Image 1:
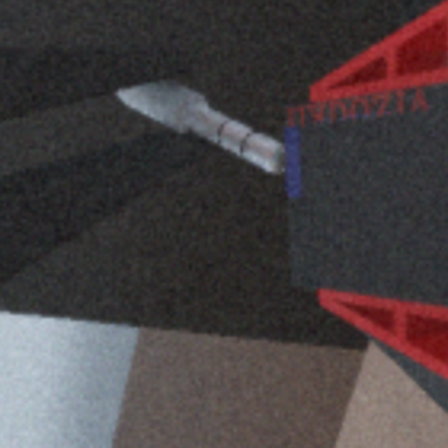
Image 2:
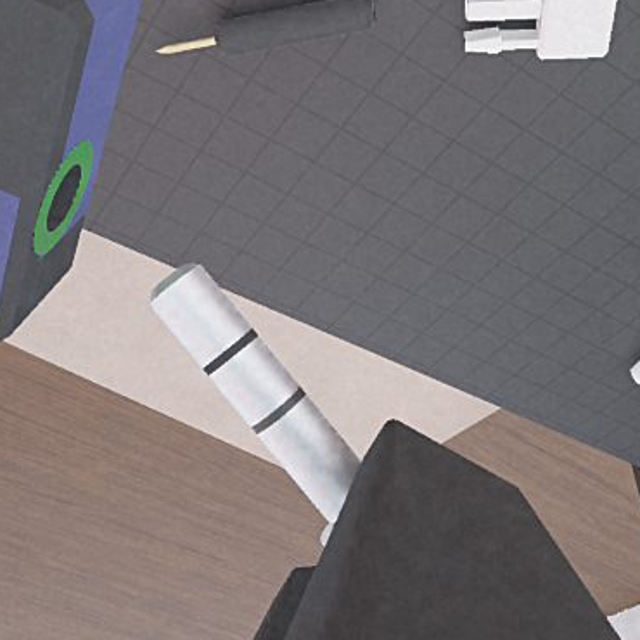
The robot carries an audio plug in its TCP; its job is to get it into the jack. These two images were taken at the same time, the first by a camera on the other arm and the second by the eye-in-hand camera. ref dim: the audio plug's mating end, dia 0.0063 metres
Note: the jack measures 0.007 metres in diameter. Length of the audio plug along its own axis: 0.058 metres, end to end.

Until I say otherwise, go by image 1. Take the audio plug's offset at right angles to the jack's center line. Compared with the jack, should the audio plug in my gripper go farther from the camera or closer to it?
It should go closer to the camera.
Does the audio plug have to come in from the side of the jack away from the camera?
Yes
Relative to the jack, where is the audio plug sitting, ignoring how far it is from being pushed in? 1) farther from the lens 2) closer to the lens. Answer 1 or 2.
1
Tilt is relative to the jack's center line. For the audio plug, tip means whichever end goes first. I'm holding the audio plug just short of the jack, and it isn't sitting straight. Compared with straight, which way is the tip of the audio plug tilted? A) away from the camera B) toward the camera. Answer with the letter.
A
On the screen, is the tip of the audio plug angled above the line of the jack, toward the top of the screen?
No
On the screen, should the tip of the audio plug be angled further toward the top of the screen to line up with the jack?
Yes
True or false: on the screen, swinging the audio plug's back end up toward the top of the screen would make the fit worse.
True
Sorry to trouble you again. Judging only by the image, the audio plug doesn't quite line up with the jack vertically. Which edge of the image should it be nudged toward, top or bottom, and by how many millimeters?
Bottom, 4.3 mm
